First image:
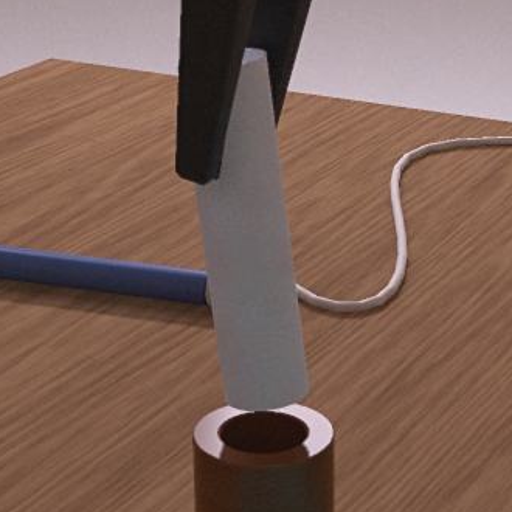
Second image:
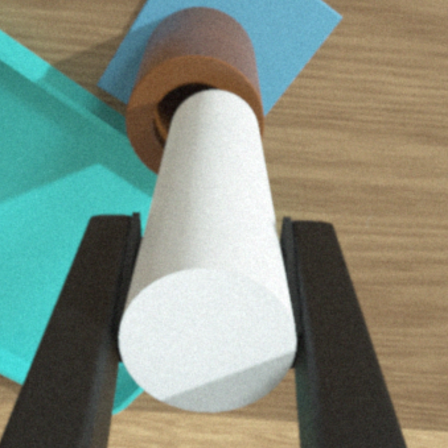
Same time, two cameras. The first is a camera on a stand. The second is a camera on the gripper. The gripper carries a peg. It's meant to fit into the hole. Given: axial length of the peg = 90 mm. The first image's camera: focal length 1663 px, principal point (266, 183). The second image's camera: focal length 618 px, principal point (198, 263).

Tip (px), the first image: (267, 393)
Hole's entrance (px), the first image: (263, 431)
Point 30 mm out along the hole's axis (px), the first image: (262, 326)
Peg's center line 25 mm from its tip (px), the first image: (254, 304)
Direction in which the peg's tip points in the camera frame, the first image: [0.13, 0.95, 0.27]
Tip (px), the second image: (214, 134)
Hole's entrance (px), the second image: (194, 125)
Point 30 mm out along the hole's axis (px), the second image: (190, 178)
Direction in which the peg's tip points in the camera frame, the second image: [0.03, -0.48, 0.88]
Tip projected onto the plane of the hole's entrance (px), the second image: (214, 121)
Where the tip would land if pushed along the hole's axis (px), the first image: (267, 422)

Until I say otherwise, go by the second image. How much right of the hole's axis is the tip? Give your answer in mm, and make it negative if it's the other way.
5

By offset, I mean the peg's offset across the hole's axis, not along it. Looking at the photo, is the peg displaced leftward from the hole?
No

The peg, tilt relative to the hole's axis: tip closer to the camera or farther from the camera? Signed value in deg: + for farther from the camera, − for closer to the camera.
7

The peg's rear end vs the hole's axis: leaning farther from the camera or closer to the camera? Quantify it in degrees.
7° closer

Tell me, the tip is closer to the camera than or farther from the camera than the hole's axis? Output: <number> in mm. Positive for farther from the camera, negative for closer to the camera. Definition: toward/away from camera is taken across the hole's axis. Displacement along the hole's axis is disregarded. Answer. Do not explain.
-2

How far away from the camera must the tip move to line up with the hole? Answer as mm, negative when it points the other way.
2

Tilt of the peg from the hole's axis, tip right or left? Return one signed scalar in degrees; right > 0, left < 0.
1

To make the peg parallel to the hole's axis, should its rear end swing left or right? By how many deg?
1° right
